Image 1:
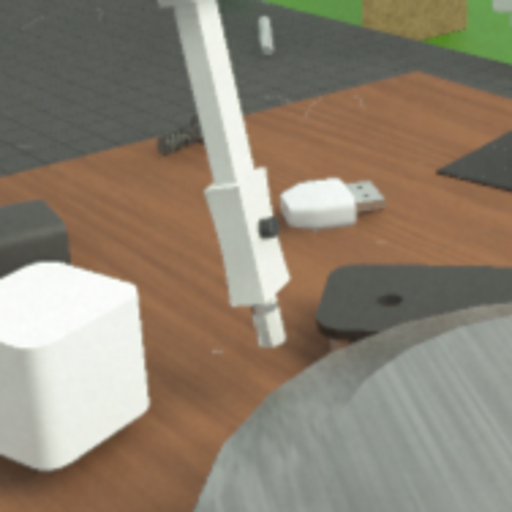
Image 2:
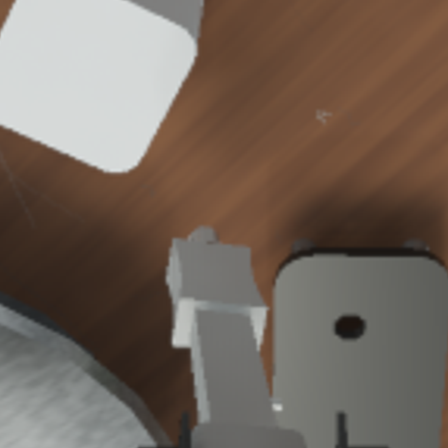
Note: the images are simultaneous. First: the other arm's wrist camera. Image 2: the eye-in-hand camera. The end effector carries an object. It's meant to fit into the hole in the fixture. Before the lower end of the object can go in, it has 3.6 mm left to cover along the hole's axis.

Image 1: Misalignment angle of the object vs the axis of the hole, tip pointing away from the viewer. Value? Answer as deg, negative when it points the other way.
-9
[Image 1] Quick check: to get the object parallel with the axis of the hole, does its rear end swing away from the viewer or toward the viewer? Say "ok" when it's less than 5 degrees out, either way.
toward
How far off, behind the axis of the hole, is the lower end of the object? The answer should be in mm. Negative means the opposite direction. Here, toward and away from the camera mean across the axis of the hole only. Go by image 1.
-22
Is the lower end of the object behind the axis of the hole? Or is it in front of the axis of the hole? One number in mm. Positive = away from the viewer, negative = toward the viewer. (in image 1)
-22
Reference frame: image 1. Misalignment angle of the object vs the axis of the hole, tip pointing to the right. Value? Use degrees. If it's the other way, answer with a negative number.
10
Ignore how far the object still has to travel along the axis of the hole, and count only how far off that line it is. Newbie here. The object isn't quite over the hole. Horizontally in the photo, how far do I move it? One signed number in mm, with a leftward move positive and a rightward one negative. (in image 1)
-24 mm
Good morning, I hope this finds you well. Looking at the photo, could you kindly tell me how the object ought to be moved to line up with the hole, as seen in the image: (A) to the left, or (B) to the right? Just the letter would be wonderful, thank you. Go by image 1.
B
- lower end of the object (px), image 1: (272, 342)
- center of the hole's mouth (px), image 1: (389, 300)
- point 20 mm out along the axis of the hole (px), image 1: (388, 214)
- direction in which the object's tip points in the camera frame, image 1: [0.17, 0.96, 0.24]
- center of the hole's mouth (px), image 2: (349, 327)
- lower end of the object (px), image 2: (203, 239)
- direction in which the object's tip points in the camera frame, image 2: [-0.14, -0.20, 0.97]
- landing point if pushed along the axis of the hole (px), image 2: (204, 227)
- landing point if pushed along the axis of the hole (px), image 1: (273, 358)
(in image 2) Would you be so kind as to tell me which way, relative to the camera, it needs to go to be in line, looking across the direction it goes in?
Away from the camera
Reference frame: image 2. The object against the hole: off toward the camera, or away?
toward the camera
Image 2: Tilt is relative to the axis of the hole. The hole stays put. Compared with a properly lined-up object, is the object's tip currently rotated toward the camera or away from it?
The tip is rotated 11° away from the camera.
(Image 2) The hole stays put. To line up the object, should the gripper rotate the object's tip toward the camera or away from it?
Rotate the tip 11° toward the camera.
